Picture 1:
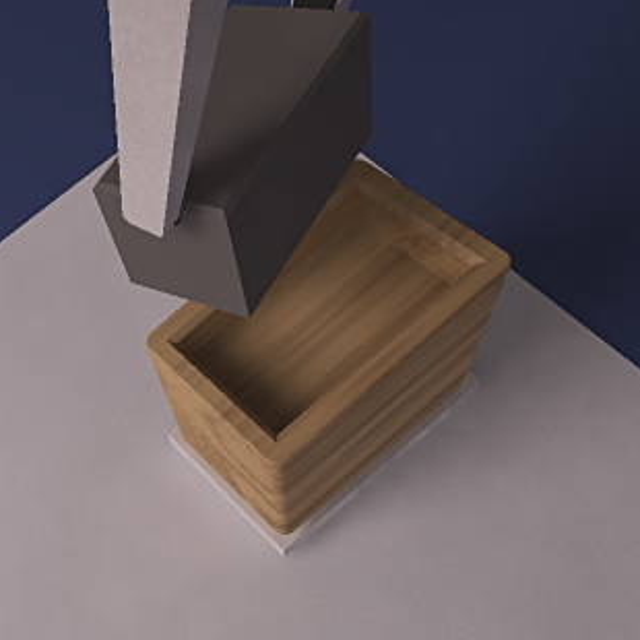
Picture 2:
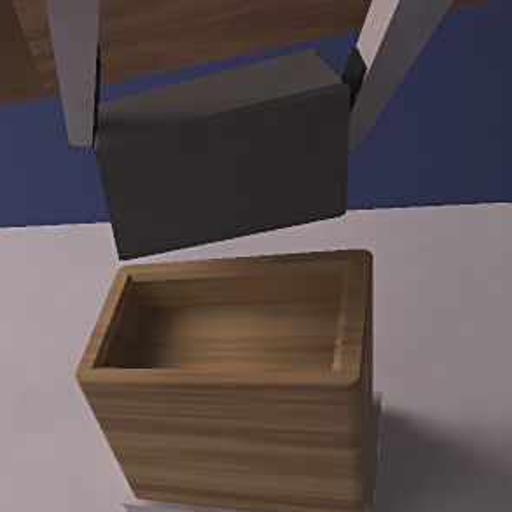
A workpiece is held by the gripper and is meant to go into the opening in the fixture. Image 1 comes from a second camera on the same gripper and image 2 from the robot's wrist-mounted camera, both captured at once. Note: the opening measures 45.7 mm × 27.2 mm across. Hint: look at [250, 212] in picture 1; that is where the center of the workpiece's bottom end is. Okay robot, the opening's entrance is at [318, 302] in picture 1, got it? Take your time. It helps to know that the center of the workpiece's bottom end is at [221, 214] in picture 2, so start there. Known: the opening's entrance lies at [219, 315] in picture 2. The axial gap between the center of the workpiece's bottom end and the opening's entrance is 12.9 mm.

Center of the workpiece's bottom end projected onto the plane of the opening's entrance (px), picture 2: [231, 263]
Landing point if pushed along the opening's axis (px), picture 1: [255, 255]
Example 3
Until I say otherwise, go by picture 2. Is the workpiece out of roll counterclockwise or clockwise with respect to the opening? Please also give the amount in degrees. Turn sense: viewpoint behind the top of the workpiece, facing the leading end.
18.6° counterclockwise
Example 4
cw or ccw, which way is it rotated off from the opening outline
ccw
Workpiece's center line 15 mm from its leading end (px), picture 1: [236, 144]
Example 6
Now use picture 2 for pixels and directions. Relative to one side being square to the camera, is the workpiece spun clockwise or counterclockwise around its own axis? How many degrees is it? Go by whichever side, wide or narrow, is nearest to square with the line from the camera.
4.3° counterclockwise
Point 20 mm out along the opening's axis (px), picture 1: [319, 235]
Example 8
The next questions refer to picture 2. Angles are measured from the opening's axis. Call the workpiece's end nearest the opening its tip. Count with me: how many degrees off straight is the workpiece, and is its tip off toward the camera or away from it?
7.9 degrees, toward the camera.
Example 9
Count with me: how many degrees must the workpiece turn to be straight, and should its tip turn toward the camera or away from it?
7.9 degrees, away from the camera.
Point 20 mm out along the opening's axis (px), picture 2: [200, 236]
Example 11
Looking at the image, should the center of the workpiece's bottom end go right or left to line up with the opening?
Left
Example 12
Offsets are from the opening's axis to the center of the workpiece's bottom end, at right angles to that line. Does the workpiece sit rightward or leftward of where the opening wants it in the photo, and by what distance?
Rightward, 4.6 mm
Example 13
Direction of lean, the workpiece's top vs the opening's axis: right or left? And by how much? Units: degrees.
4.9° right
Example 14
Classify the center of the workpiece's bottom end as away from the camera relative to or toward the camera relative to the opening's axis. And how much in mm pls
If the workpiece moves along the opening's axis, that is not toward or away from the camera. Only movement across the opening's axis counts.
15.4 mm away
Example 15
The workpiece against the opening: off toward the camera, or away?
away
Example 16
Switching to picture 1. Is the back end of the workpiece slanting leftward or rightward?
It slants leftward.
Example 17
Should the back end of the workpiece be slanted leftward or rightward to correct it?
It should be slanted rightward.
